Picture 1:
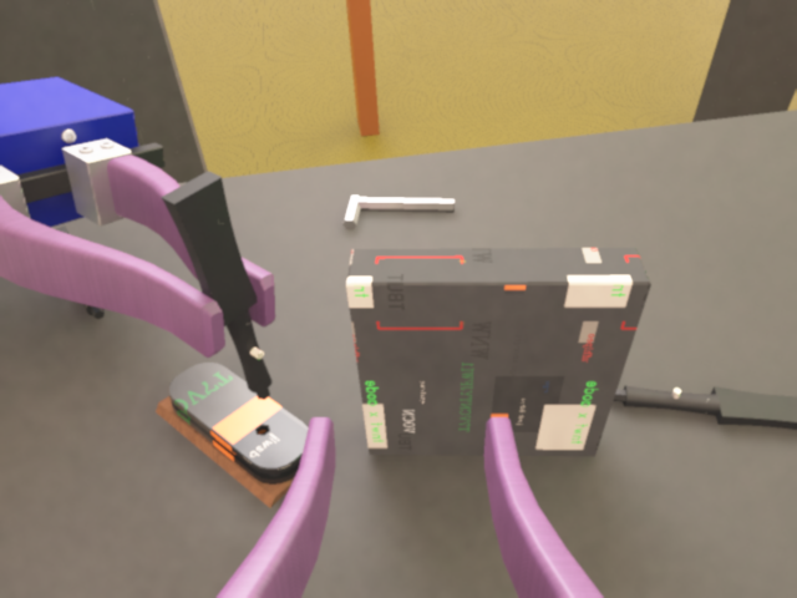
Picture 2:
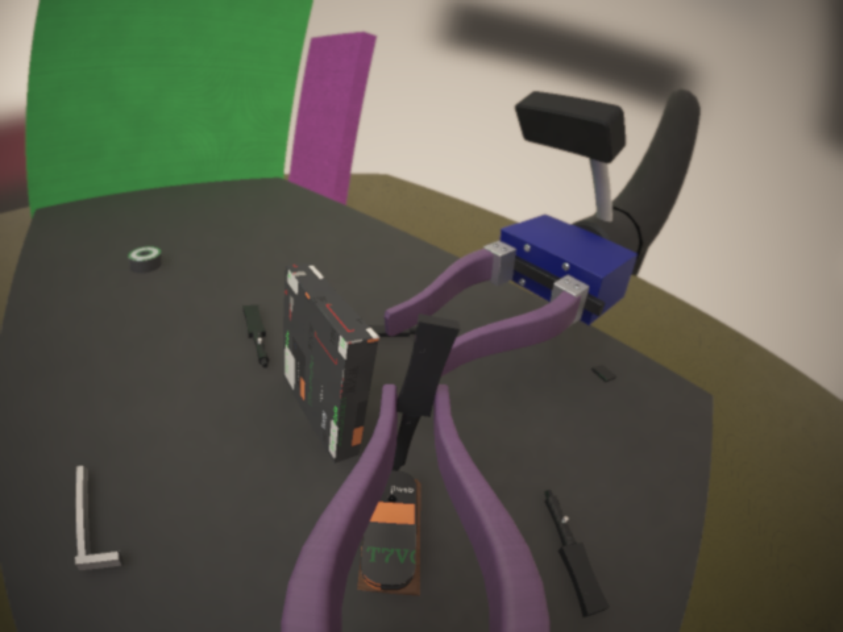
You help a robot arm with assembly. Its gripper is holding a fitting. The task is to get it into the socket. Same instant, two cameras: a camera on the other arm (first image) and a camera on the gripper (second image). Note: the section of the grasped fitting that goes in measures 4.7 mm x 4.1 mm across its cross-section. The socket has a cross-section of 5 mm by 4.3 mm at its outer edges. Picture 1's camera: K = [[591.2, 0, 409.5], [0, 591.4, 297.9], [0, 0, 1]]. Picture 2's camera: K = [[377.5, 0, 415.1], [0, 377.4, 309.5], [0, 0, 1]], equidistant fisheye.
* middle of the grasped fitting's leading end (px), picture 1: x=263, y=394
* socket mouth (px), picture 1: x=262, y=429
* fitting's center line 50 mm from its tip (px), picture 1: x=223, y=279
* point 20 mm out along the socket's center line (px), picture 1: x=256, y=389
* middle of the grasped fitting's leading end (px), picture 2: x=395, y=467
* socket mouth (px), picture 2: x=392, y=498
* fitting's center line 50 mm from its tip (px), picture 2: x=419, y=387
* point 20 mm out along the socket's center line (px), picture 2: x=394, y=475
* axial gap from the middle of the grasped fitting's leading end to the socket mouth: 20 mm
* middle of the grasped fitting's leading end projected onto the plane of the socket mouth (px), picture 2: x=393, y=492
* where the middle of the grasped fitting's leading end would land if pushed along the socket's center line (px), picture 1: x=269, y=436

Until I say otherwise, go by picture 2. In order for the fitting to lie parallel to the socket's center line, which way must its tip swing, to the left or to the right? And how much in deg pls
right, 8°

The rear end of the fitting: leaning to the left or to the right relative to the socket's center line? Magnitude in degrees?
right, 8°

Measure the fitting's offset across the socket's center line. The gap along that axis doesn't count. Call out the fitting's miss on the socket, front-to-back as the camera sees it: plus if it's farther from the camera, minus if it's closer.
+4 mm

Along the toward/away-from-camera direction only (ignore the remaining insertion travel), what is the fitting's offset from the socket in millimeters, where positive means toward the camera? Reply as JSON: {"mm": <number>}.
{"mm": -4}
